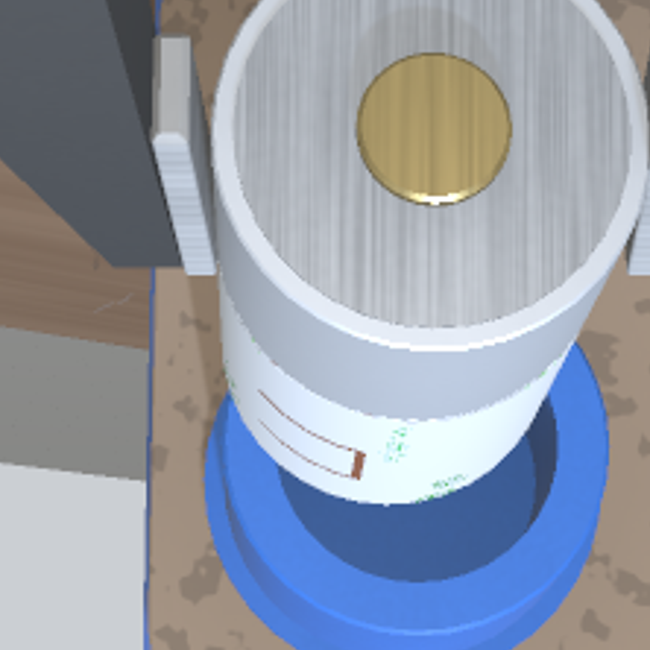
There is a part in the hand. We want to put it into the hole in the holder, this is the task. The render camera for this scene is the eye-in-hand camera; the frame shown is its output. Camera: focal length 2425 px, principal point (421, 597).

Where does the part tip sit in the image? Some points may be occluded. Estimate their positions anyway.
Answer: (386, 343)
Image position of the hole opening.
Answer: (416, 441)
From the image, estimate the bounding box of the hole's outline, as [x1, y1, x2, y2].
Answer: [275, 304, 556, 581]
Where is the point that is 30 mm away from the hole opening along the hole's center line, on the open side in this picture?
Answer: (441, 366)
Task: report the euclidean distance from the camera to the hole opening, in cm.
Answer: 22.7 cm
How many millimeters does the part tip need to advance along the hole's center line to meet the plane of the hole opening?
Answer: Unclear from nearly end-on: about 23 to 47 mm. A look from the side would settle it.
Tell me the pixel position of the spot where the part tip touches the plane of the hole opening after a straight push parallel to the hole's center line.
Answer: (366, 437)
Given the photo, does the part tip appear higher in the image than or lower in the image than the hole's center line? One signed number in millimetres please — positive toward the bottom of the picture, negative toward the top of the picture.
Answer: -0.4
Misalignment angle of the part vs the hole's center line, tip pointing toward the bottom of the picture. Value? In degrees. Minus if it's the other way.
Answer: 0
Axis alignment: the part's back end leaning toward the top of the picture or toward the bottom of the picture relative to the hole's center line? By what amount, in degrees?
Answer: 0°
